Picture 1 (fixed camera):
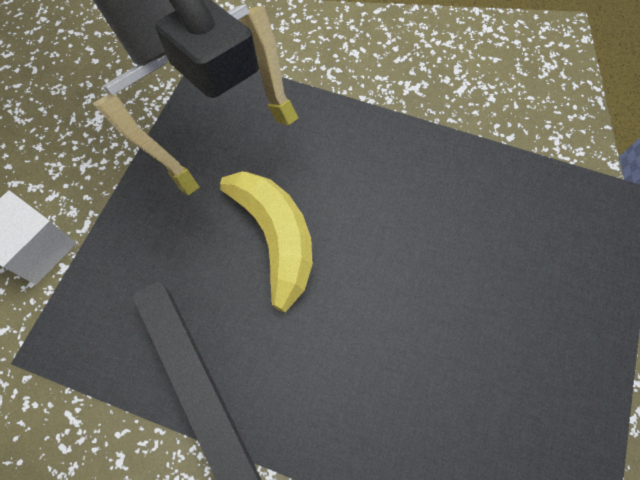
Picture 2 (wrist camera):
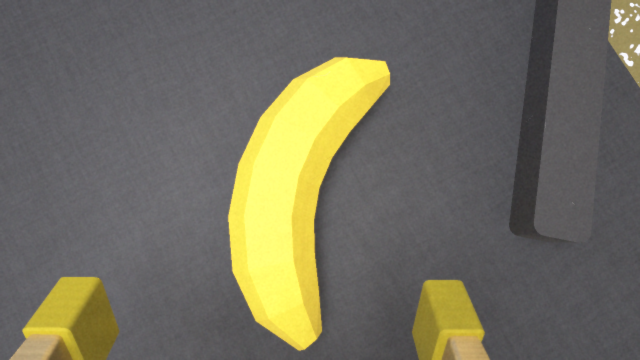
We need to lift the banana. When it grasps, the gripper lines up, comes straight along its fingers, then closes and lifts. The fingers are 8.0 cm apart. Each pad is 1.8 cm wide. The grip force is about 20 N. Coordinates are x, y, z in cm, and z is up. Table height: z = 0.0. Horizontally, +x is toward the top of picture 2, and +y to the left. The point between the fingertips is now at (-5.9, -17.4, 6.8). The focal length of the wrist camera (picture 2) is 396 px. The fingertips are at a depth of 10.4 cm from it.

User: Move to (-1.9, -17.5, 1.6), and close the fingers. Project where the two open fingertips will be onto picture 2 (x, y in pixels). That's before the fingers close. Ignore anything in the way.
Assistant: (184, 183) and (381, 186)

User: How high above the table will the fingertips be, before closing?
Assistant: 1.6 cm

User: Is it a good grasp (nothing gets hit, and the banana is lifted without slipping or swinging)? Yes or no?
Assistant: Yes

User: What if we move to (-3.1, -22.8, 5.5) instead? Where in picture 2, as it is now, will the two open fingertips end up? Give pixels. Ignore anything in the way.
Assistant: (318, 202) and (572, 206)

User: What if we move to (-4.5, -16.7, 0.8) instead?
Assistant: (167, 245) and (359, 248)

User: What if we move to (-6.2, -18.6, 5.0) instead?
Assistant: (179, 306) and (438, 308)

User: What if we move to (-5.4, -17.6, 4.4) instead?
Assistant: (156, 278) and (402, 280)
